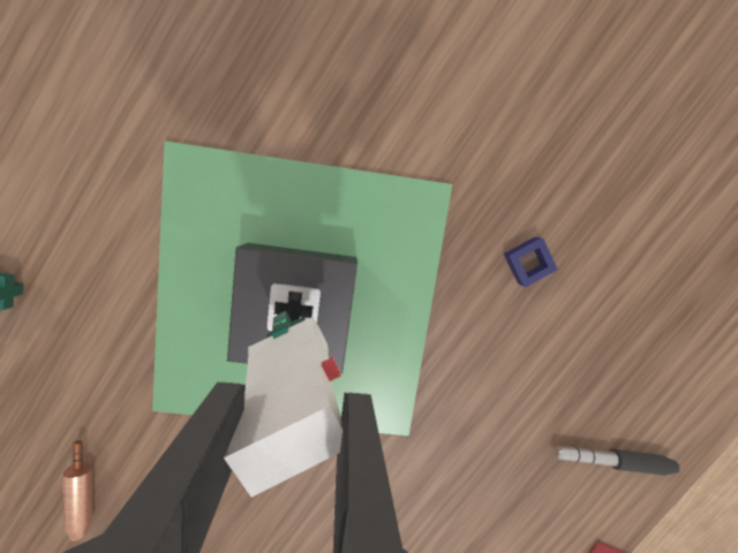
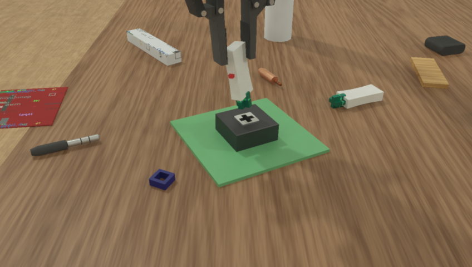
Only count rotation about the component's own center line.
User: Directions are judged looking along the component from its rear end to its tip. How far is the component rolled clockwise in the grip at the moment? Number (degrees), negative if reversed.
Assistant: -29.9
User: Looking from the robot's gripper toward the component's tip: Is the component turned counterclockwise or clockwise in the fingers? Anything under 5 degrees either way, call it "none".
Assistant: Counterclockwise
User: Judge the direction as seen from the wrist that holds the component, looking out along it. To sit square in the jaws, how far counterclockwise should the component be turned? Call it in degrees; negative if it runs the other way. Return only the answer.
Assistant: -29.9
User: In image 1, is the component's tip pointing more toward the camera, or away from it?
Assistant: Away
